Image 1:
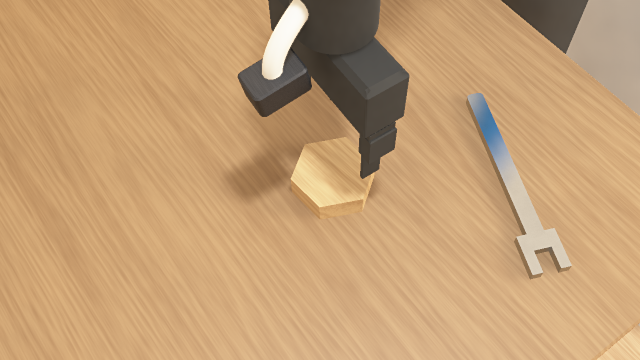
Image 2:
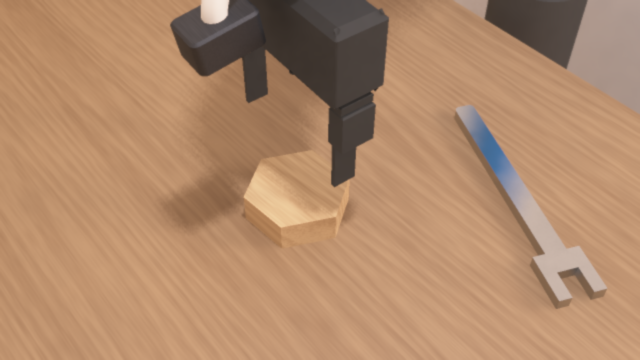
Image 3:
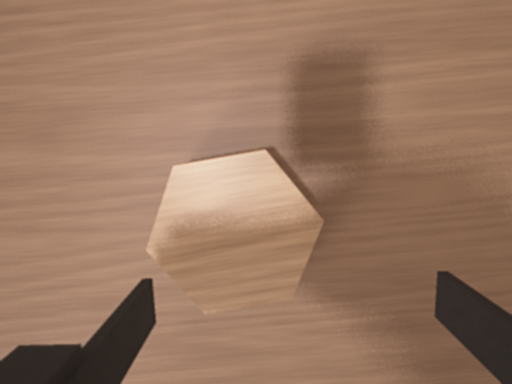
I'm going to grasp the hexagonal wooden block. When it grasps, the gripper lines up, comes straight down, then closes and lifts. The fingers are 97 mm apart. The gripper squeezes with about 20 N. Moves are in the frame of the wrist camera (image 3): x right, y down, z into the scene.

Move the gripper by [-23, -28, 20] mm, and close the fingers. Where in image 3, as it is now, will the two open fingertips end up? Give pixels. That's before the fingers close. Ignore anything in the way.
[114, 216] and [349, 209]

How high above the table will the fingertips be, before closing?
18 mm

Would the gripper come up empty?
No
